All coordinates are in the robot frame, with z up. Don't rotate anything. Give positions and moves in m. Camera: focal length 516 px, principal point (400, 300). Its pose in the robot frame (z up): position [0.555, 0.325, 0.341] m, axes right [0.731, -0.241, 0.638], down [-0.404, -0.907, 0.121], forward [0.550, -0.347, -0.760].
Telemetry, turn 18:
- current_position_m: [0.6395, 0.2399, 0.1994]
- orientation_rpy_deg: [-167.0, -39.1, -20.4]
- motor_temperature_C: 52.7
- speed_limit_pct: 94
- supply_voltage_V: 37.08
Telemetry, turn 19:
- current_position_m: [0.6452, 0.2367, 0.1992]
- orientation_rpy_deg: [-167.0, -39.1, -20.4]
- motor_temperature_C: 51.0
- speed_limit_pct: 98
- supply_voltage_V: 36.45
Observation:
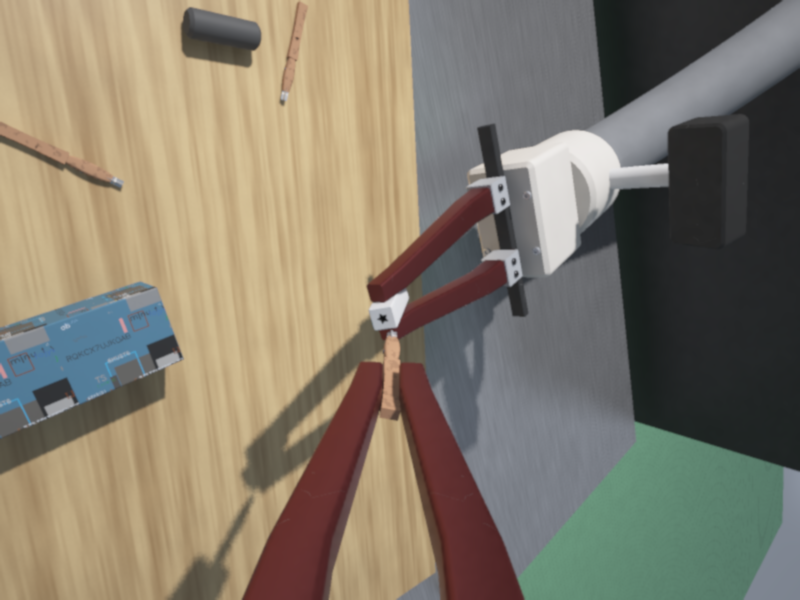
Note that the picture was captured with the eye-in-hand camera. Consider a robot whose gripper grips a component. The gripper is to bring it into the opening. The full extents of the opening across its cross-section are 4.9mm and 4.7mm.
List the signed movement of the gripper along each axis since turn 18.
[0.0057, -0.0032, -0.0002]
